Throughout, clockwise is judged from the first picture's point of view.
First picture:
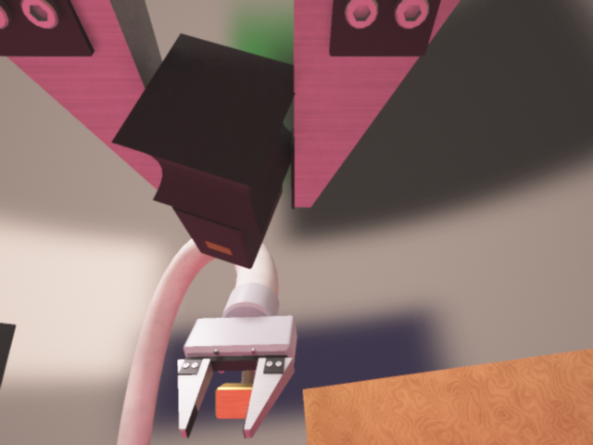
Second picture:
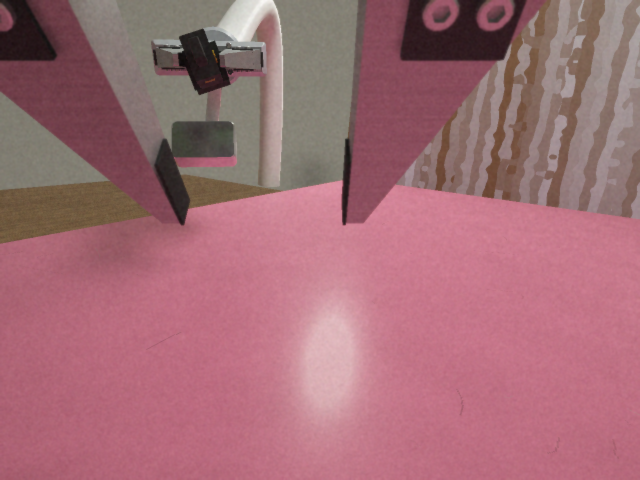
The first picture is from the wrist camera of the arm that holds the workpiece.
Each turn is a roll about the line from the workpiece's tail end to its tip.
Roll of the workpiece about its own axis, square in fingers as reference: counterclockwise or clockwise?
Clockwise

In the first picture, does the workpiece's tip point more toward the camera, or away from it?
Away

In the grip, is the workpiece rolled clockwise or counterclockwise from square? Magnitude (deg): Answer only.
Clockwise, 19 deg
